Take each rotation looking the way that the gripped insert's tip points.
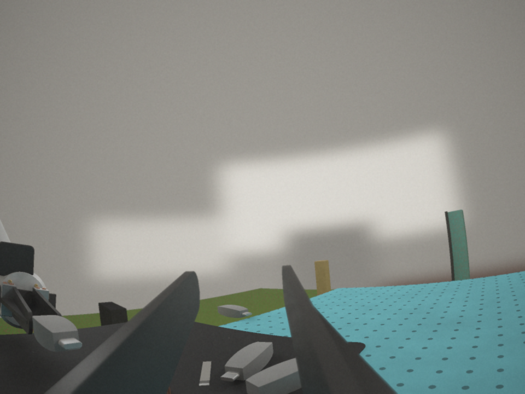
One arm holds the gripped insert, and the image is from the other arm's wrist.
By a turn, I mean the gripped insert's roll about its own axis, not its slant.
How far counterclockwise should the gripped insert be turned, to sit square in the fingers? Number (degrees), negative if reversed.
+7
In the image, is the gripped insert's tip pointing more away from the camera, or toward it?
toward
